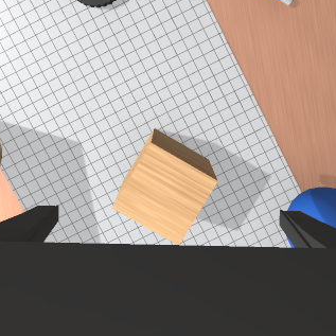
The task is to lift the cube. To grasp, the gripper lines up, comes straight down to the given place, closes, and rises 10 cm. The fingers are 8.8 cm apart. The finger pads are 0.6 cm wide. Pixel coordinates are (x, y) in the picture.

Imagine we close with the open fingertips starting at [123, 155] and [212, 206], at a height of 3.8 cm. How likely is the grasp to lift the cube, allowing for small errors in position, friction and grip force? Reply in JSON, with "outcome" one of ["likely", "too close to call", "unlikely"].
{"outcome": "likely"}
